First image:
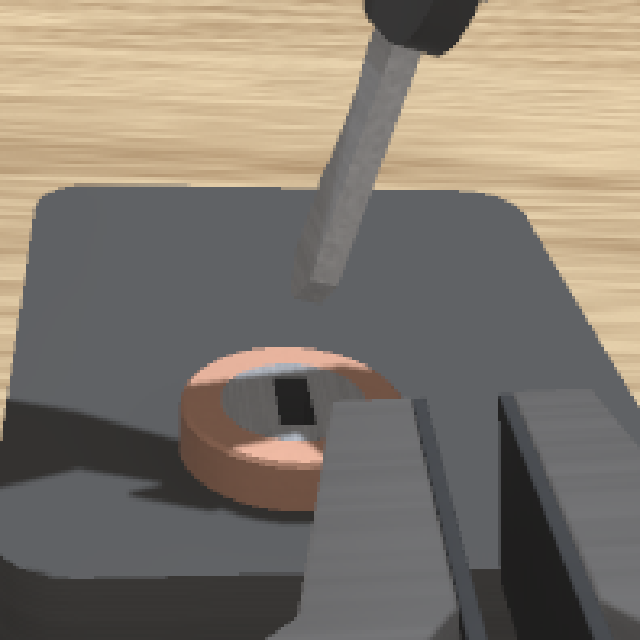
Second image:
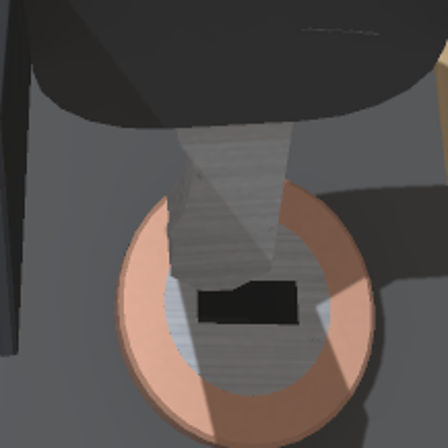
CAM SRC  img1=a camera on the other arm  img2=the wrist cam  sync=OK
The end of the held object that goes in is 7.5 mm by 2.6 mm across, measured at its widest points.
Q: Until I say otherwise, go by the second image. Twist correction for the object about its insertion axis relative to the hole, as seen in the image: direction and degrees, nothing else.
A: clockwise 3°

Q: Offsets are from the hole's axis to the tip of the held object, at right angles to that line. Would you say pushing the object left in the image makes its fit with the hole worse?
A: Yes

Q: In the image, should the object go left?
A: No

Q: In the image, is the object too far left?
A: Yes

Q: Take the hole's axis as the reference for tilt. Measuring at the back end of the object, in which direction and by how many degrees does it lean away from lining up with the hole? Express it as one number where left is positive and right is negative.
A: +5°

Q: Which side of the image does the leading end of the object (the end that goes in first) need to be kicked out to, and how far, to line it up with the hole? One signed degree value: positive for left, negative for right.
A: 5°

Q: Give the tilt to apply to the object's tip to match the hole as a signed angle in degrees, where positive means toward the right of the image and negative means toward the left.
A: -5°

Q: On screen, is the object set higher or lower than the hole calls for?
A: higher

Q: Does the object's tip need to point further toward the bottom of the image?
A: No

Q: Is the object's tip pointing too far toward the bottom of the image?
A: Yes
